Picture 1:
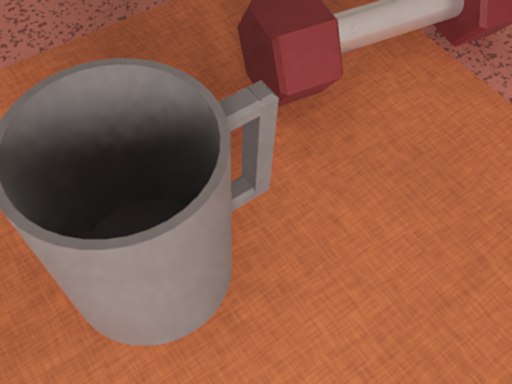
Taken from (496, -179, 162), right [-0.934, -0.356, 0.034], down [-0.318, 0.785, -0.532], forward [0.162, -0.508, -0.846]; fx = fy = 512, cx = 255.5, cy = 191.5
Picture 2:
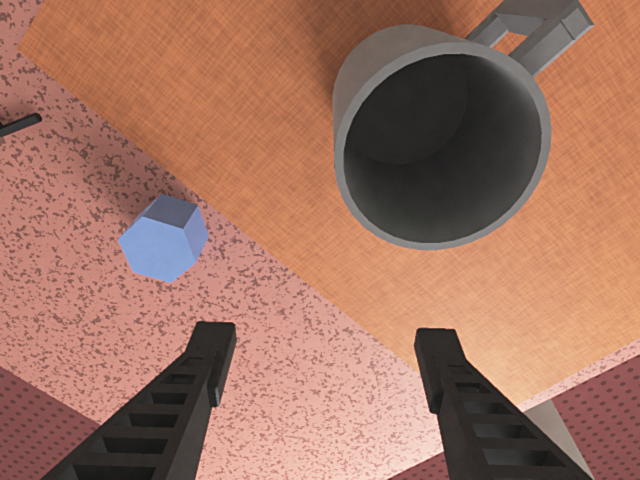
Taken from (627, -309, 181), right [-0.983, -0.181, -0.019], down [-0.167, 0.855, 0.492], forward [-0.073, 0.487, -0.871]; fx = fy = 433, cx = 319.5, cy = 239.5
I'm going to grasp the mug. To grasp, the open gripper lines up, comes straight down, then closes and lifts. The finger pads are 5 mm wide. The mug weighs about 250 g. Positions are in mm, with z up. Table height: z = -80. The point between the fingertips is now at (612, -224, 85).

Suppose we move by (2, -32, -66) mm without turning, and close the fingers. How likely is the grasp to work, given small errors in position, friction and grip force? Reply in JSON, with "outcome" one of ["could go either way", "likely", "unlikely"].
{"outcome": "could go either way"}
